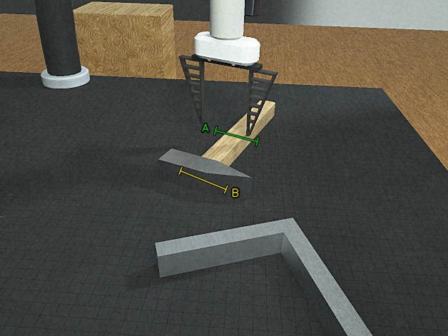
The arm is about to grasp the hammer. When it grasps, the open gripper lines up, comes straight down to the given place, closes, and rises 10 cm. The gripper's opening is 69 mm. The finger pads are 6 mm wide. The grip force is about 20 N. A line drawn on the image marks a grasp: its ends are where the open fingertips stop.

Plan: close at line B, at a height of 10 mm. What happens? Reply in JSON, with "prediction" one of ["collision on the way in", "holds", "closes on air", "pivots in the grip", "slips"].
{"prediction": "collision on the way in"}
